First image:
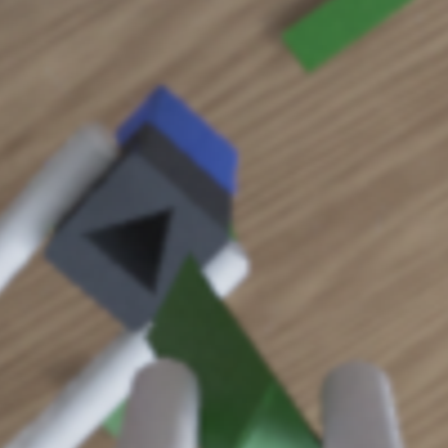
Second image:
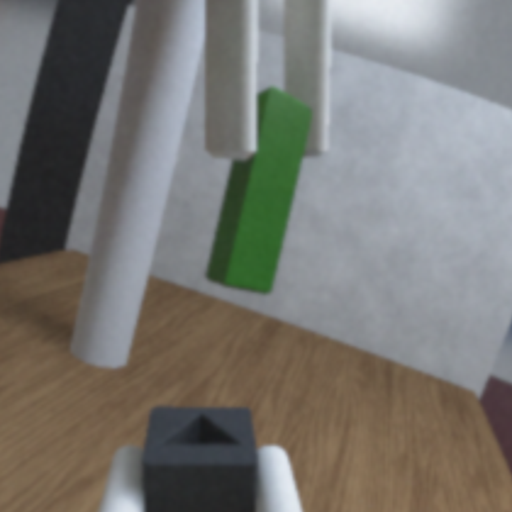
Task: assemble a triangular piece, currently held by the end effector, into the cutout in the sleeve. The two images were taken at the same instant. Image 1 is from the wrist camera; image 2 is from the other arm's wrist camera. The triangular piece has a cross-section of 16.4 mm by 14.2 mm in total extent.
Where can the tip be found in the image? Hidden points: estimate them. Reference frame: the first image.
x=190, y=302

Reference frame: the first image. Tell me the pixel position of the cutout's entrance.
x=135, y=246

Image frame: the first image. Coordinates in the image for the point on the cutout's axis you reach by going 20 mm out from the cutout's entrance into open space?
x=122, y=288

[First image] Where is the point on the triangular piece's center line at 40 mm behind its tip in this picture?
x=264, y=422

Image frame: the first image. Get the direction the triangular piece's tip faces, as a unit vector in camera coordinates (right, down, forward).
[-0.30, -0.33, 0.89]

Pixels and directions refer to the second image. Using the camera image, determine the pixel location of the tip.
x=233, y=287

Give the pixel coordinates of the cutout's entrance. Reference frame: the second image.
x=200, y=433

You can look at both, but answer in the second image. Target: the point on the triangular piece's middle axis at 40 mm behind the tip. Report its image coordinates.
x=272, y=118

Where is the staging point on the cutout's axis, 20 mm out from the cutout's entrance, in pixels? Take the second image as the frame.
x=200, y=351

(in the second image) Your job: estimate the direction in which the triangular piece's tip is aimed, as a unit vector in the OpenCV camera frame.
[-0.22, 0.96, 0.17]

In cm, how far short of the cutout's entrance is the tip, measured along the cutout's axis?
3.17 cm

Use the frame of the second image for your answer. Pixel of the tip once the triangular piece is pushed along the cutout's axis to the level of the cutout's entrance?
x=230, y=413

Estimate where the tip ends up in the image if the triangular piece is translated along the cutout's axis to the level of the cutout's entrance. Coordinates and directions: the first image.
x=200, y=233

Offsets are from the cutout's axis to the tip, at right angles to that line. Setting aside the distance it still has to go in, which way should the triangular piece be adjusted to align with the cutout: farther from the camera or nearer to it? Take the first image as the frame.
Farther

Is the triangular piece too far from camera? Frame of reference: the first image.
No

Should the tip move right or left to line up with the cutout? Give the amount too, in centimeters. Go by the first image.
Left, 1.15 cm

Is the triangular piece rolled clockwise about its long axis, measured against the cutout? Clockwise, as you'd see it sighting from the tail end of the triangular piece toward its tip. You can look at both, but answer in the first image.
No

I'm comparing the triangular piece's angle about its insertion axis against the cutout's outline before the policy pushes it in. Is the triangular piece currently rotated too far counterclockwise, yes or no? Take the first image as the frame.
Yes.

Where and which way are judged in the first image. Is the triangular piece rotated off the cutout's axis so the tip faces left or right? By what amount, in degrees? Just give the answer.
Left, 17 deg

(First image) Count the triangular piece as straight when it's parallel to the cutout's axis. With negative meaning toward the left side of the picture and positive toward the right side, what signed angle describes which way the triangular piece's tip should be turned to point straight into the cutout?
+17°

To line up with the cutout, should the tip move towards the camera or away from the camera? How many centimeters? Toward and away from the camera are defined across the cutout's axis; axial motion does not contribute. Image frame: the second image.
Towards, 1.06 cm

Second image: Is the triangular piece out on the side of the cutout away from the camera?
Yes
